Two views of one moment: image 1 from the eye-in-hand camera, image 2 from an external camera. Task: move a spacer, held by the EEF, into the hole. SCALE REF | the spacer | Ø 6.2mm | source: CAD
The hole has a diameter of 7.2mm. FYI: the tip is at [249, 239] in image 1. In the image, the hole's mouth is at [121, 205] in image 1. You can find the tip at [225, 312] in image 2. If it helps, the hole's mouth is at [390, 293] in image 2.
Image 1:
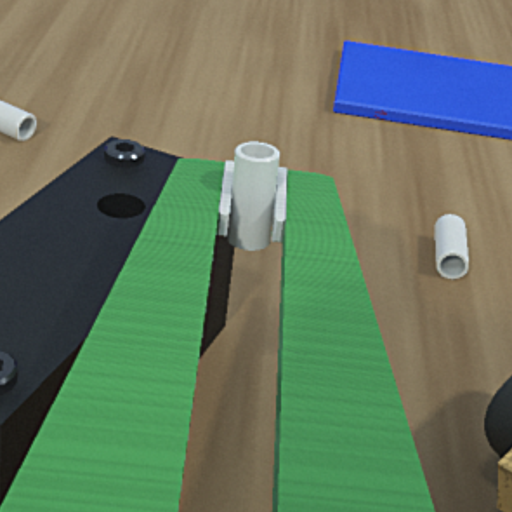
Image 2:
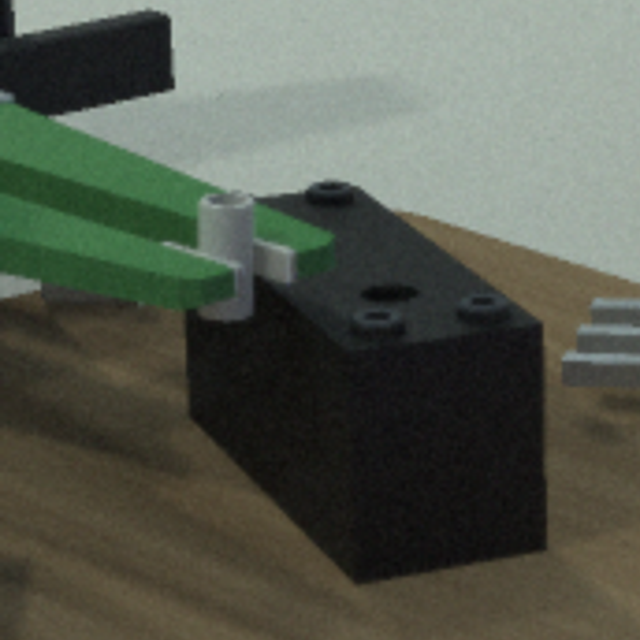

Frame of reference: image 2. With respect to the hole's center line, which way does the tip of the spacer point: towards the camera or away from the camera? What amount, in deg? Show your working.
Tip at [225, 312]
10 mm back along its center line: [226, 232]
If it were straight, that would be at [222, 232]
The difference has a component of 0.5 px towards the camera
At about 2.43 px/mm, that's 0.5 / 2.43 = 0.2 mm
Its top leans asin(0.2 / 10) = 1° that way, so its tip points away from the camera
So: Away, 1°

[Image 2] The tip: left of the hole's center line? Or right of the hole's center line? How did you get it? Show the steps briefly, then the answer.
Tip at [225, 312], hole at [390, 293]
Gap along the axis ≈ 0.7 mm
Pushed straight in, it lands at [226, 318]
Its miss has a component of 164.6 px left
Scale that way ≈ 8.53 px/mm
Offset = 164.6 / 8.53 = 19.3 mm
So: Left

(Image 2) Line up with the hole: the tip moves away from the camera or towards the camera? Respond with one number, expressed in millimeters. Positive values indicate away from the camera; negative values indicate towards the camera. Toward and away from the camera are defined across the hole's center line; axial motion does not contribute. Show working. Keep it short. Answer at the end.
Image 2: tip at [225, 312], hole at [390, 293]
Image 1: tip at [249, 239], hole at [121, 205]
Let g be the gap along the axis, d the offset away from image 2's camera, and s the offset to the right in image 2
s ≈ -19.3 mm
In image 2 it looks -1.6 mm out along the axis: 0.95 g + 0.31 d + 0.01 s = -1.6
In image 1 it looks 18.6 mm across the axis (right is positive): -0.71 d - 0.7 s = 18.6
Solving: g = 0.9 mm, d = -7.2 mm
So: +7.2

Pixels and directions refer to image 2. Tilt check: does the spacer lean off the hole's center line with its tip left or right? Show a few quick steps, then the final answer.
Tip at [225, 312]
10 mm back along its center line: [226, 232]
If it were straight, that would be at [222, 232]
The difference has a component of 4.4 px right
At about 8.77 px/mm, that's 4.4 / 8.77 = 0.5 mm
Its top leans asin(0.5 / 10) = 3° that way, so its tip points left
So: Left
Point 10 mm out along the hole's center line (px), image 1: [125, 146]
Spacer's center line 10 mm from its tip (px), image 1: [255, 177]
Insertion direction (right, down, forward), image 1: [-0.13, 0.91, 0.40]
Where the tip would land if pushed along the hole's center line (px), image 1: [248, 243]
